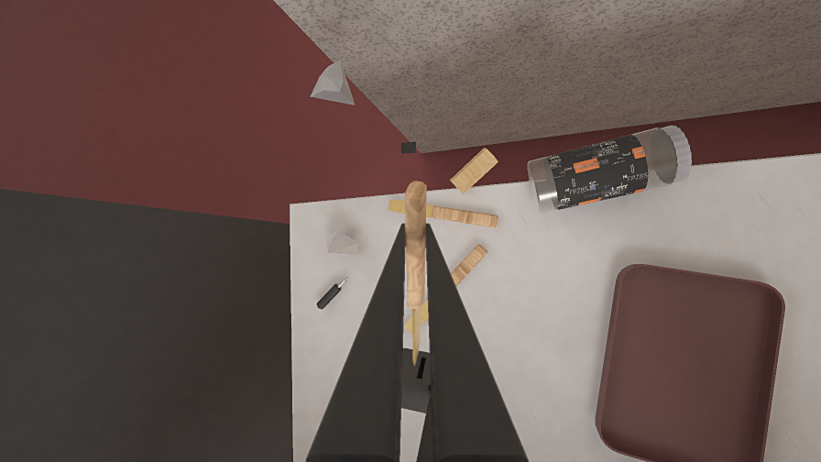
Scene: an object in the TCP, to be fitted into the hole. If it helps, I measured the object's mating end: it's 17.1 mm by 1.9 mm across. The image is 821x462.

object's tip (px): (416, 357)
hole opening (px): (421, 367)
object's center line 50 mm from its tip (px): (416, 316)
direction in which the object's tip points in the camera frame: [0.01, 0.80, 0.61]
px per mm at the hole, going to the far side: 1.1
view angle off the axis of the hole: 31°
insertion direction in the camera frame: [0.01, 0.80, 0.60]
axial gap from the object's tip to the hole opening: 12.2 mm
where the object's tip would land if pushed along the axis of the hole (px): (416, 366)
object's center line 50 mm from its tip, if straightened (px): (416, 316)
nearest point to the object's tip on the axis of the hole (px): (421, 358)
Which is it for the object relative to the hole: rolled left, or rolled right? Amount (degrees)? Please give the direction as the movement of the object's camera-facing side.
0°
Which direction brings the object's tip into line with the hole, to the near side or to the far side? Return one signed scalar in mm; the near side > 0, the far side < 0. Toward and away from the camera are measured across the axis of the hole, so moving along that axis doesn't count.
0.8
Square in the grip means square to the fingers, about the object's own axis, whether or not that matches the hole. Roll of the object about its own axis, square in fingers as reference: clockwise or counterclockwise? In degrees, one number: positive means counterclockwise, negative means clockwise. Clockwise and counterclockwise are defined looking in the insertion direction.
-12
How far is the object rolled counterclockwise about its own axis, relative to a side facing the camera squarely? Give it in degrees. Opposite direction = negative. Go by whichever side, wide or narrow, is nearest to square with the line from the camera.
-12
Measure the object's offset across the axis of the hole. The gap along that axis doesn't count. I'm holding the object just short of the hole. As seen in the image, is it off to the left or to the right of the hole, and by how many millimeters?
To the left, 4.1 mm
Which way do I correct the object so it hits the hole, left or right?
right
